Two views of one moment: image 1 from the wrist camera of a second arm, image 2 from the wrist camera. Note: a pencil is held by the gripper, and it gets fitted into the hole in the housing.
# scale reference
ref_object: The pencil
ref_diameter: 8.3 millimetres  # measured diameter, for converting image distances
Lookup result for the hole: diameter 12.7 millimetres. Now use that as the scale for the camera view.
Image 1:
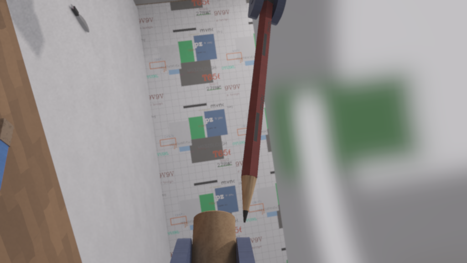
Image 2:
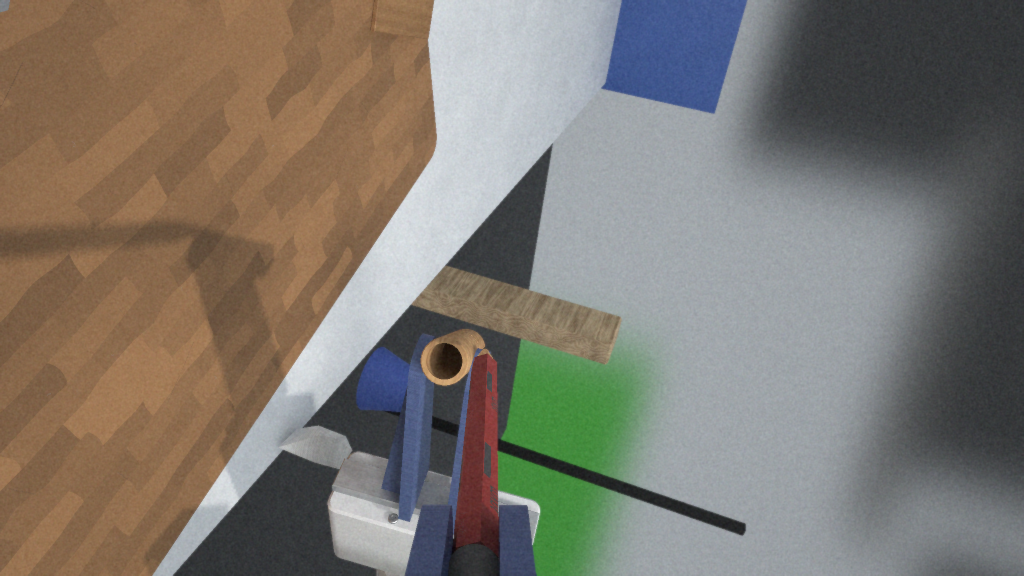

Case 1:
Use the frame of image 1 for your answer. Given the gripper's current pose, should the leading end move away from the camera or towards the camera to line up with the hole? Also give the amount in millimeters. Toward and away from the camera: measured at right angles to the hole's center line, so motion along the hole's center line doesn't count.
towards, 8 mm
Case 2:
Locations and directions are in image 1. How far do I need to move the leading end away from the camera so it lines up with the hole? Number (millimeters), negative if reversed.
-8
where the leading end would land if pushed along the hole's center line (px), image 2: (485, 347)
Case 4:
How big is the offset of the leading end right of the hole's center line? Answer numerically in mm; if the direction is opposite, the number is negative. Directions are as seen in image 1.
+12
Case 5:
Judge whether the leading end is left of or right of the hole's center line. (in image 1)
right
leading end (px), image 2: (485, 348)
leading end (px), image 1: (244, 222)
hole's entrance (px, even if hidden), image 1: (214, 217)
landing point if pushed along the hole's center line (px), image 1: (244, 224)
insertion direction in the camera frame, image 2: [0.07, 0.01, 1.00]
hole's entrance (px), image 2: (444, 361)
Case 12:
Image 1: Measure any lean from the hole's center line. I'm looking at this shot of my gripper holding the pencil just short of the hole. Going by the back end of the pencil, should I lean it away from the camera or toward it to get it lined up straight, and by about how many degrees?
Away from the camera, 9.7°
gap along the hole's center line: 1 mm
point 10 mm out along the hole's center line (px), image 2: (439, 364)
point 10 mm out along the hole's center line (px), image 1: (214, 194)
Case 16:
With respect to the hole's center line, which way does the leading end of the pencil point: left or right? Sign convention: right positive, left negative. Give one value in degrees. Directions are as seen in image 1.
-8.3
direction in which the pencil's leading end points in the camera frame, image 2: [-0.02, -0.19, 0.98]
